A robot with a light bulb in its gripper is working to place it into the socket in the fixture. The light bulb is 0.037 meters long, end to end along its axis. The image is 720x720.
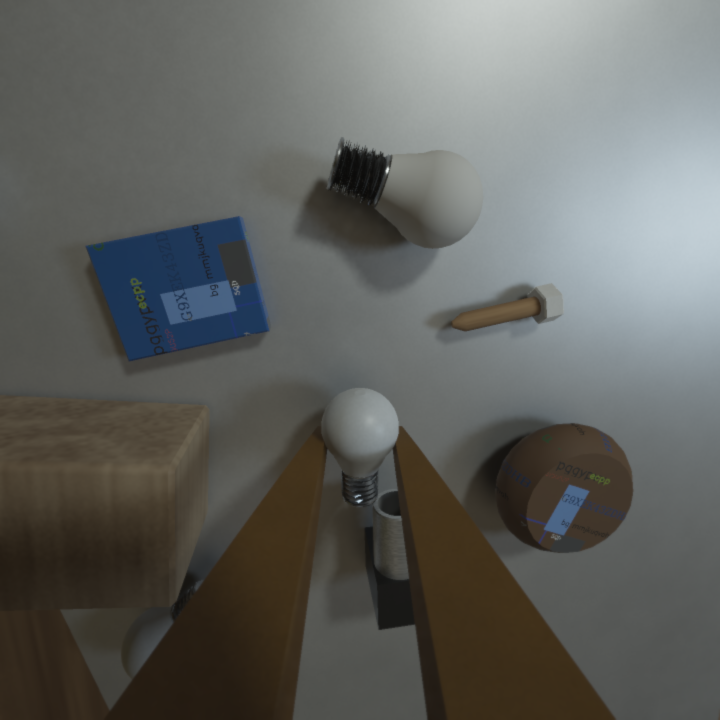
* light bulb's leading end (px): (359, 495)
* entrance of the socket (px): (398, 503)
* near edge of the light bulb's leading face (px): (359, 508)
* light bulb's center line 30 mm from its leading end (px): (360, 415)
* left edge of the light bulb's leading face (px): (342, 495)
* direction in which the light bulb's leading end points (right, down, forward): [0.00, 0.92, 0.40]
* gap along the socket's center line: 3.0 mm
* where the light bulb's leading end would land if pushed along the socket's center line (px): (360, 503)

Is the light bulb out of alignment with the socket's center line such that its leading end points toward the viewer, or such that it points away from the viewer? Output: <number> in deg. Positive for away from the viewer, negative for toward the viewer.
7.4

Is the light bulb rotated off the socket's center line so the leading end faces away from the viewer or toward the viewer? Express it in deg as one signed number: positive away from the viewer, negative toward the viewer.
7.4

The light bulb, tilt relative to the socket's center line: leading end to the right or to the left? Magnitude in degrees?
left, 2.3°

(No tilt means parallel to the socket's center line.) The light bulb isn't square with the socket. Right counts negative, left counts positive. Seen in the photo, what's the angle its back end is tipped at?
-2.3°

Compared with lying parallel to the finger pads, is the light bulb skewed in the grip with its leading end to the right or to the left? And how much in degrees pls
left, 0.1°
